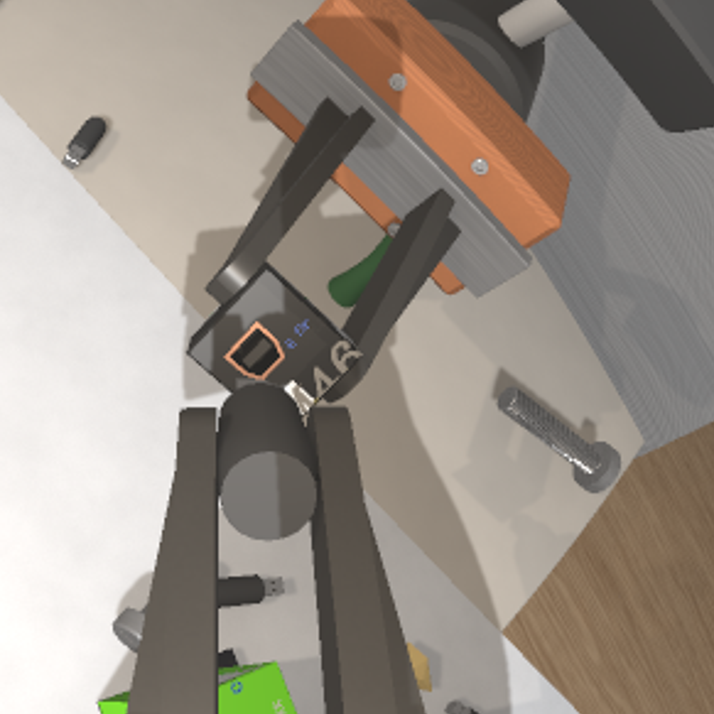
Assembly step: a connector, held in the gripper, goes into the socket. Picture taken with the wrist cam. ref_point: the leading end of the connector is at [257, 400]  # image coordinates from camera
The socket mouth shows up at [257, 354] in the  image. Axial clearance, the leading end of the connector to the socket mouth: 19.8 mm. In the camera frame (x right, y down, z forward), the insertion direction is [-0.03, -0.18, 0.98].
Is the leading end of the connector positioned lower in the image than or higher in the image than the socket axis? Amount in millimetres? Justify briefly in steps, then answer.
Tip at [257, 400], socket at [257, 354]
Gap along the axis ≈ 19.8 mm
Pushed straight in, it lands at [253, 371]
Its miss has a component of 17.4 px down in the image
Scale that way ≈ 4.78 px/mm
Offset = 17.4 / 4.78 = 3.6 mm
Answer: 3.6 mm lower

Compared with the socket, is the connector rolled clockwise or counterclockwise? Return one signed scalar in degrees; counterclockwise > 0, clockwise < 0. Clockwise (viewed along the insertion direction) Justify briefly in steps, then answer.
Across its tip, its midline runs from [236, 400] to [277, 400]
Matched to the socket, that would run from [241, 387] to [272, 413]
So it's rolled about 43° counterclockwise
Answer: 43

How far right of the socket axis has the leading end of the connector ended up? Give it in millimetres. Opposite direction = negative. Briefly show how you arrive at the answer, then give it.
Tip at [257, 400], socket at [257, 354]
Gap along the axis ≈ 19.8 mm
Pushed straight in, it lands at [253, 371]
Its miss has a component of 3.5 px left
Scale that way ≈ 4.93 px/mm
Offset = 3.5 / 4.93 = 0.7 mm
Answer: -0.7
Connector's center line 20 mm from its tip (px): [261, 440]
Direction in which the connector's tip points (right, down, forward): [-0.03, -0.18, 0.98]
